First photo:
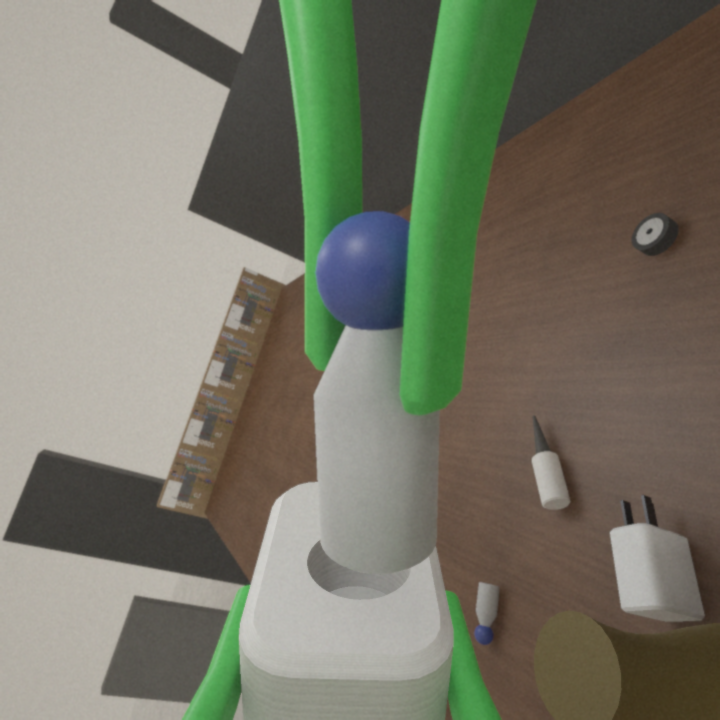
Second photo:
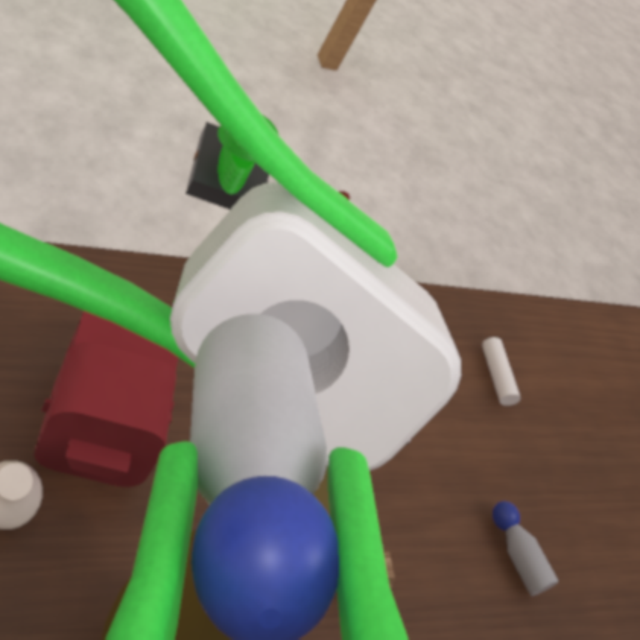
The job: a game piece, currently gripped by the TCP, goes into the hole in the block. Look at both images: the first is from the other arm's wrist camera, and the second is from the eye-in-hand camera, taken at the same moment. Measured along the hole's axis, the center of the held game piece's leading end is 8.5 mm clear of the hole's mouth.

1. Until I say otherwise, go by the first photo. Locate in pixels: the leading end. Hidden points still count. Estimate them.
(378, 538)
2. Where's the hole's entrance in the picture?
(359, 560)
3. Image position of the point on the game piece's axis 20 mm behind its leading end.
(376, 388)
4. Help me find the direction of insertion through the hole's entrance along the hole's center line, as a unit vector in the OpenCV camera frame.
[-0.03, 0.95, 0.31]
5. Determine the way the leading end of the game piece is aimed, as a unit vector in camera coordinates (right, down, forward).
[0.02, 0.96, 0.26]
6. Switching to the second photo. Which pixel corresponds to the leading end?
(251, 364)
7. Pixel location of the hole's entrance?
(296, 349)
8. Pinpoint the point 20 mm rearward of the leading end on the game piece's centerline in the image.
(258, 462)
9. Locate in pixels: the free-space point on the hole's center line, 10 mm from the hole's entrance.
(298, 388)
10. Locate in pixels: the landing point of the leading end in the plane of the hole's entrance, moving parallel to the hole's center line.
(253, 333)
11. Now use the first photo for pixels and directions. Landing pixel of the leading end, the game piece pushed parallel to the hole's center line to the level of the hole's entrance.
(375, 592)
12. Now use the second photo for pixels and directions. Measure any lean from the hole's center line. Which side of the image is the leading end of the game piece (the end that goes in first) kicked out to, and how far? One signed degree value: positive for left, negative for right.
4.0°
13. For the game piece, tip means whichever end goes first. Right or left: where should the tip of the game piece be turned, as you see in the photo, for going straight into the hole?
right
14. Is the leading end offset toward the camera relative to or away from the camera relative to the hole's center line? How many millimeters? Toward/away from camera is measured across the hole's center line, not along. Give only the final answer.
2.3 mm toward
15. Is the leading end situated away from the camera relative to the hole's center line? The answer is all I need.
no
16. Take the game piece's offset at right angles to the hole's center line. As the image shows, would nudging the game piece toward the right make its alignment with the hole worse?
No
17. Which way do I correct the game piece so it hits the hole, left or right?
right
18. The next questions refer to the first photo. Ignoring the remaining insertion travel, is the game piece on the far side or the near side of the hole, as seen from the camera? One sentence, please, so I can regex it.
It is on the near side.
